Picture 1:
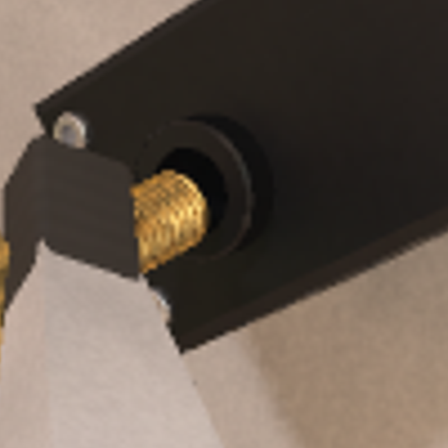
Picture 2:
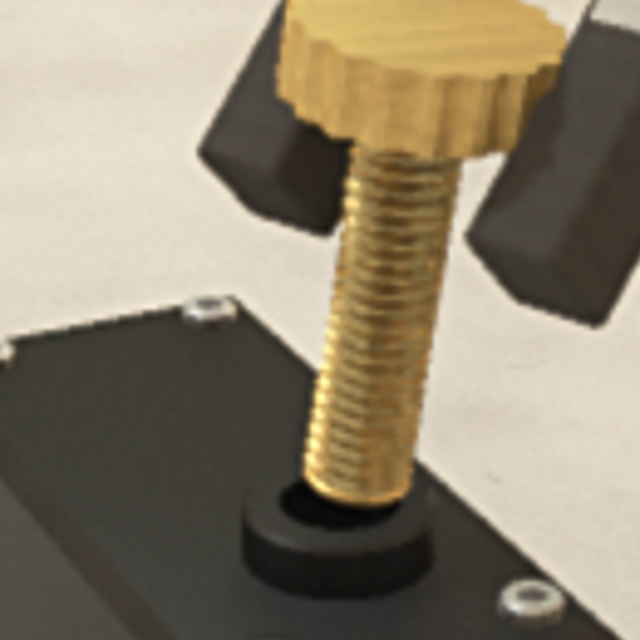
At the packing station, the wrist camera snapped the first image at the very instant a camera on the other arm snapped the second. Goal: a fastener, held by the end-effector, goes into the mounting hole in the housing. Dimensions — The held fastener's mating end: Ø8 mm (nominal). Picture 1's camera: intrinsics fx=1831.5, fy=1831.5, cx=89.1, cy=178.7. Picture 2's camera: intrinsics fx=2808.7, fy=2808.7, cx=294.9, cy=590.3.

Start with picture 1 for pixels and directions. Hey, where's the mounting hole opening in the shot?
(189,191)
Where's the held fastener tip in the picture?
(178,208)
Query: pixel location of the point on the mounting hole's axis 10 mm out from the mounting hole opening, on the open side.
(129,211)
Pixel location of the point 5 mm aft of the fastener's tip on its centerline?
(147,224)
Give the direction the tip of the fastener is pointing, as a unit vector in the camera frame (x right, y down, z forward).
[0.63, -0.30, 0.71]
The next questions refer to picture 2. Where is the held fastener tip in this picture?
(357,478)
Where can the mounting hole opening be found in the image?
(339,501)
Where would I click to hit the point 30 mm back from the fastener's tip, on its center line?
(417,98)
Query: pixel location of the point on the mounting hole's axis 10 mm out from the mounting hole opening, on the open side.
(340,379)
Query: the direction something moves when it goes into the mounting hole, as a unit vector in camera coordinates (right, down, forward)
[0.00, 0.87, 0.50]
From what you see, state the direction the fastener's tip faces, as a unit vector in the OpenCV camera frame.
[-0.13, 0.84, 0.53]
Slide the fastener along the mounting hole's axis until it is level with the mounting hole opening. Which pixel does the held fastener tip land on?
(356,502)
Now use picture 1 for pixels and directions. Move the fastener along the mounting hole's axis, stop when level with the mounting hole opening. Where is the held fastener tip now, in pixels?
(189,204)
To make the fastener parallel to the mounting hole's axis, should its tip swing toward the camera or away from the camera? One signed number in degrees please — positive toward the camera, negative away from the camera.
-4
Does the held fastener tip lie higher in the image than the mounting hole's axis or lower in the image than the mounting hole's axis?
lower
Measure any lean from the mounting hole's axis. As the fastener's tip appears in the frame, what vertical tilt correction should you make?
Tip tilted down
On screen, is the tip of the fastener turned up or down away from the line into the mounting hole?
up
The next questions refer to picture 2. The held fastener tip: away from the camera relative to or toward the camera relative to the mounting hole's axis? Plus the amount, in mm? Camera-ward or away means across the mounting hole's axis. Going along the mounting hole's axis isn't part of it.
toward, 0.1 mm
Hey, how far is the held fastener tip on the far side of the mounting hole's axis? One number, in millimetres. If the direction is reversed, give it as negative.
-0.1
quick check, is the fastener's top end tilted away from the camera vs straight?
no
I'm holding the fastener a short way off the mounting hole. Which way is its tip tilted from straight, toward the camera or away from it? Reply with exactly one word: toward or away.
away
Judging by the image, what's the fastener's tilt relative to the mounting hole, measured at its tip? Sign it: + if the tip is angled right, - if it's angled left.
-7°
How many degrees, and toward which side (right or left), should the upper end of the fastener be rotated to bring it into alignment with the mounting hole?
7° to the left
